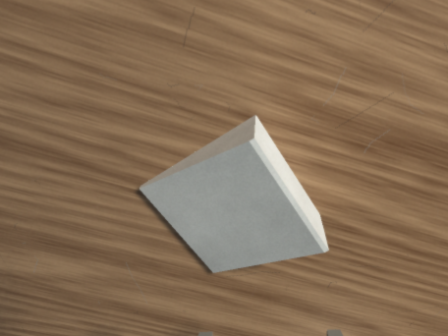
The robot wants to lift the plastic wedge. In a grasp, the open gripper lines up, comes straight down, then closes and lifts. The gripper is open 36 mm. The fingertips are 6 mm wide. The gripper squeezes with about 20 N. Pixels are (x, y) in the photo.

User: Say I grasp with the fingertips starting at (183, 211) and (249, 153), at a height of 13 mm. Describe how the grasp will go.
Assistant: A finger hits the plastic wedge on the way in.
